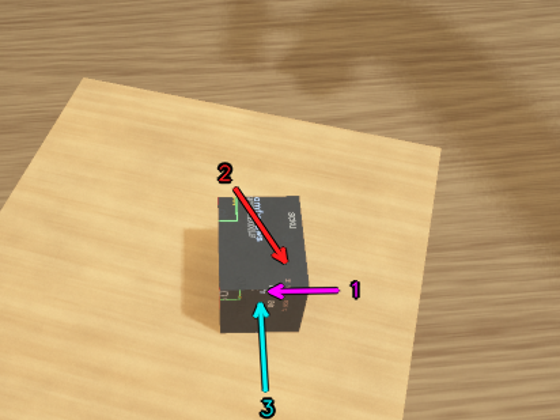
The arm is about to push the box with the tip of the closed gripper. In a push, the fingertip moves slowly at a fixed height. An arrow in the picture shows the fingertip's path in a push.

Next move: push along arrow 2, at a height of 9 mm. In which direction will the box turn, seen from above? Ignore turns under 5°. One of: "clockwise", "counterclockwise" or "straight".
clockwise
